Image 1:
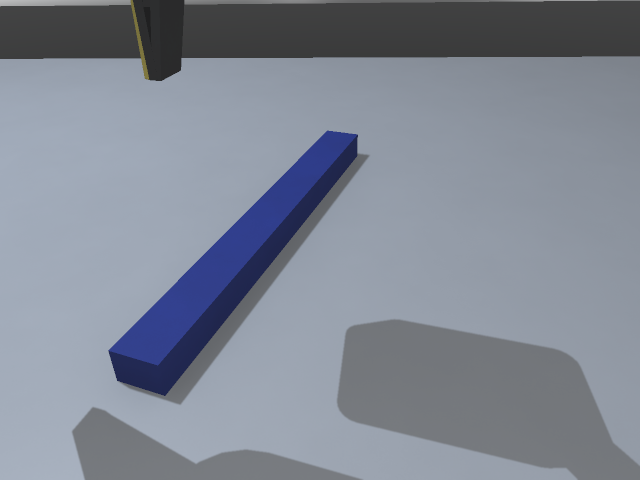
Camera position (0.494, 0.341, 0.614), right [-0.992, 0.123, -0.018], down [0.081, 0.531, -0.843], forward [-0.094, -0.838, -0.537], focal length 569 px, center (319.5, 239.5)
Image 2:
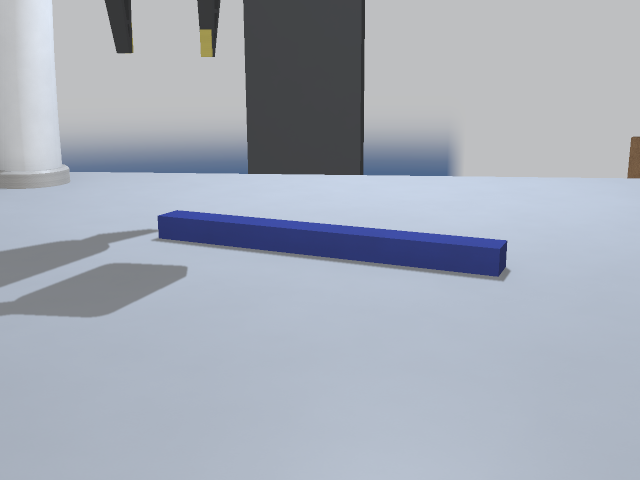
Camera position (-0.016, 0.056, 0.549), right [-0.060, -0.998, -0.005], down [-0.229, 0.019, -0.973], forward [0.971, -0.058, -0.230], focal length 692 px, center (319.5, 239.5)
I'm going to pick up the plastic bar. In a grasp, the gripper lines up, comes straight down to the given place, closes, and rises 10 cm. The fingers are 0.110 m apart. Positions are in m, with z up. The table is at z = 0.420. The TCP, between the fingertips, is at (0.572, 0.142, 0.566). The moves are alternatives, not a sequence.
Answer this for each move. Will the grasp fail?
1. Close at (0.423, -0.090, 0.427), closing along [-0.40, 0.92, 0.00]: Yes
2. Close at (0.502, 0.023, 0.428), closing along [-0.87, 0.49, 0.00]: No
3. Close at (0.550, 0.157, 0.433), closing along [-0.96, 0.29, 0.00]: Yes
